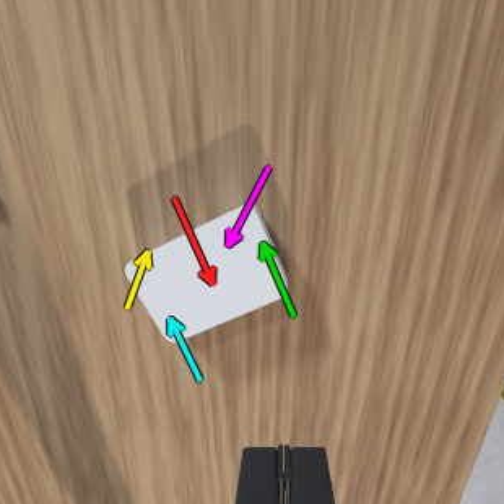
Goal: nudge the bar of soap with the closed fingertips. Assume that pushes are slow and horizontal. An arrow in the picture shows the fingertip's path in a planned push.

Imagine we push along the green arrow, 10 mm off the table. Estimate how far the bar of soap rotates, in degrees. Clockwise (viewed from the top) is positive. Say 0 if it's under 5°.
-39
